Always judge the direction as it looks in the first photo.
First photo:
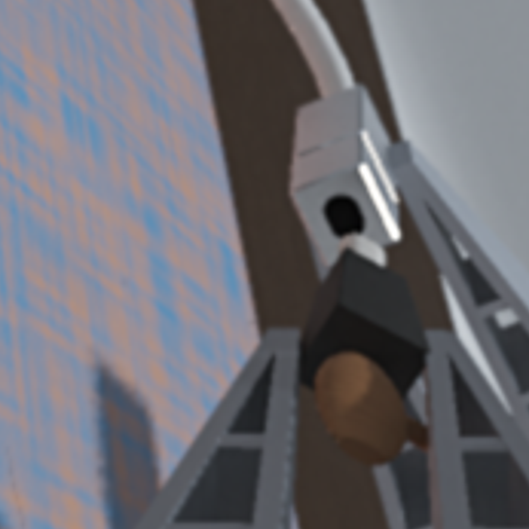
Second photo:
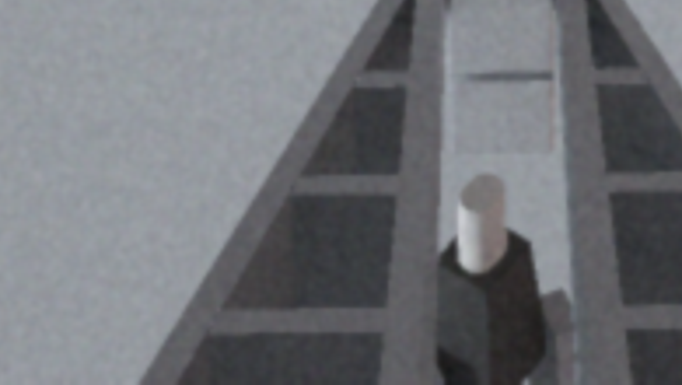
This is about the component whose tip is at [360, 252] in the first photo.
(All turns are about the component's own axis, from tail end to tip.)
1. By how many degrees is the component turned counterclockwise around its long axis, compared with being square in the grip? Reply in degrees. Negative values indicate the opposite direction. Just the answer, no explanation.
-30
